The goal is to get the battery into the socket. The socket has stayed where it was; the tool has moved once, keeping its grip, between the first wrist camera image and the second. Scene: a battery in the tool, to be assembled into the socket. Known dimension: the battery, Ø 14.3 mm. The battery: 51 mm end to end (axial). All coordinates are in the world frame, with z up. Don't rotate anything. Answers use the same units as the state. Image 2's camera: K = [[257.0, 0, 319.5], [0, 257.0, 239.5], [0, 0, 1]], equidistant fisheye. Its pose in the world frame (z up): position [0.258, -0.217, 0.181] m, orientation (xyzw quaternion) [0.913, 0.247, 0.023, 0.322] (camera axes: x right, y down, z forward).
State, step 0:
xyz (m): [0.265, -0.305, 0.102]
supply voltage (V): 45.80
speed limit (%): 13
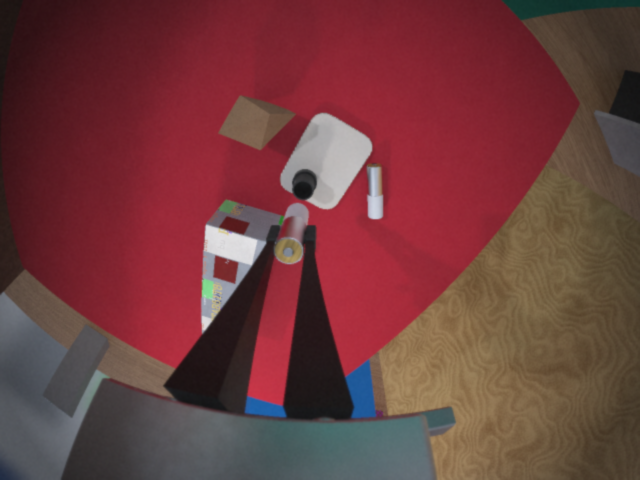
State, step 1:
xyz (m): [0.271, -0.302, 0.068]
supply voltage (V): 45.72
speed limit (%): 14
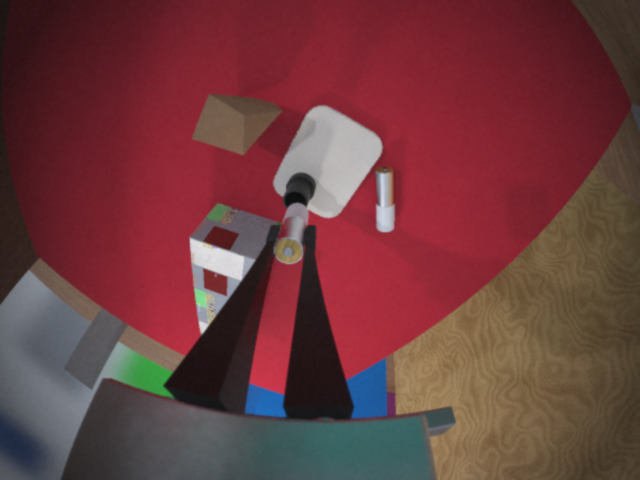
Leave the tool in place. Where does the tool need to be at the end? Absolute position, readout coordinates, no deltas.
[0.271, -0.302, 0.068]
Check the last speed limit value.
14%
